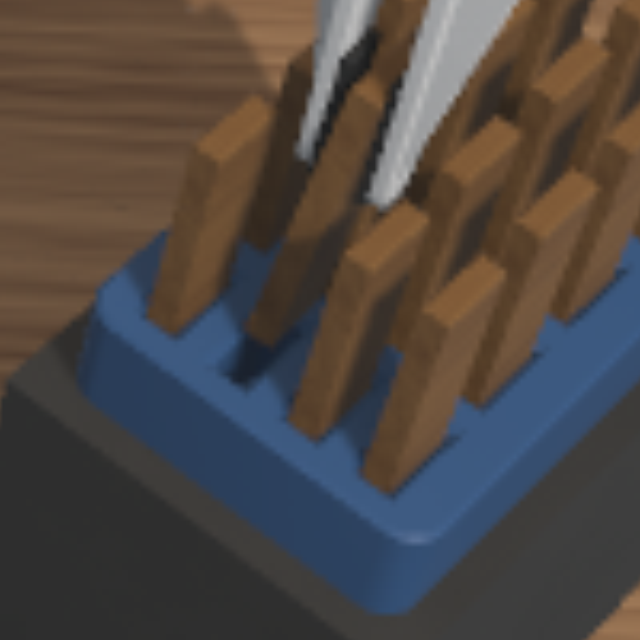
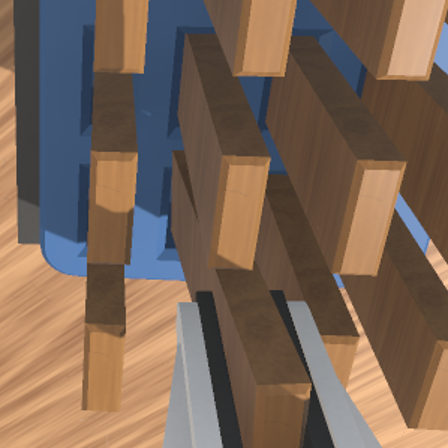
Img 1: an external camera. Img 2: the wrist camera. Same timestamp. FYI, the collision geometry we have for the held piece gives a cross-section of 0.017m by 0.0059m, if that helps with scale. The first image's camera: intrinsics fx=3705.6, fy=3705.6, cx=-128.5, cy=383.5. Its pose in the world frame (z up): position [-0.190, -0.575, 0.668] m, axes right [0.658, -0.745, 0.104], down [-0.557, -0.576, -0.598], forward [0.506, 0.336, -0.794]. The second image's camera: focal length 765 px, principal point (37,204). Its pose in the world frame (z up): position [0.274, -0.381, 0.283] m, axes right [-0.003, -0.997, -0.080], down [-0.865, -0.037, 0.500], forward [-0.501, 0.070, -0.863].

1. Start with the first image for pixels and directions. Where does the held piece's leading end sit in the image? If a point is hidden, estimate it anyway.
(281,315)
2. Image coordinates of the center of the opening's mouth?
(260,343)
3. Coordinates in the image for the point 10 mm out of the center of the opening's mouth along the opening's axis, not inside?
(271,309)
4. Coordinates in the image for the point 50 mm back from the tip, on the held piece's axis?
(362,137)
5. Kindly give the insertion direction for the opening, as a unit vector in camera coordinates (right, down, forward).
[-0.10, 0.60, 0.79]
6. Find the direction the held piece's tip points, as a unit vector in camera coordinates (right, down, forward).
[-0.19, 0.59, 0.78]
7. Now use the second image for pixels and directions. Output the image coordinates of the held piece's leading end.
(186,188)
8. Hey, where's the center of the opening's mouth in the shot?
(186,216)
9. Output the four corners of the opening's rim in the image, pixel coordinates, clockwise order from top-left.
(172,175), (209,176), (199,254), (165,253)
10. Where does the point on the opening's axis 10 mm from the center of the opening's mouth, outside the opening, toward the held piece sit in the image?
(191,243)
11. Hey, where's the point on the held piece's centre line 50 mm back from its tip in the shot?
(245,350)
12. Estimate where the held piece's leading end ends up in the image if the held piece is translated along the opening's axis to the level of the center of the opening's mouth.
(185,185)
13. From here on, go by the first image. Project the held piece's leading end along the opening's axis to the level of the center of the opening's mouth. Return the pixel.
(280,320)
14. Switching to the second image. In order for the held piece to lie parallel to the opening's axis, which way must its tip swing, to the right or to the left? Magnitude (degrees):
Right, 4.3°
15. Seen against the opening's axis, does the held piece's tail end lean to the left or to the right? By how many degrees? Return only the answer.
Right, 4.3°
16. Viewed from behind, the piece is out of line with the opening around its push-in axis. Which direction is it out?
Counterclockwise
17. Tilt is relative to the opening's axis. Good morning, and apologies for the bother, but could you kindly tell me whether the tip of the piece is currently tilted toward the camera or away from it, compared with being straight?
Away
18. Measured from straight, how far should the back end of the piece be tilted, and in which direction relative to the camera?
2.2°, away from the camera
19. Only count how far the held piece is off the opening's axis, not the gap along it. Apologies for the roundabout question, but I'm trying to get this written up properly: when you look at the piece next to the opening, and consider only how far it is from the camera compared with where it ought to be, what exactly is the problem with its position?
It's too close to the camera
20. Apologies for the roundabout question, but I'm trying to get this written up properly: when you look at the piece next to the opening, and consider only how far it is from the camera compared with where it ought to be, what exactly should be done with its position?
Move it farther from the camera
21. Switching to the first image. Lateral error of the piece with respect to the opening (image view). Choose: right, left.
Right
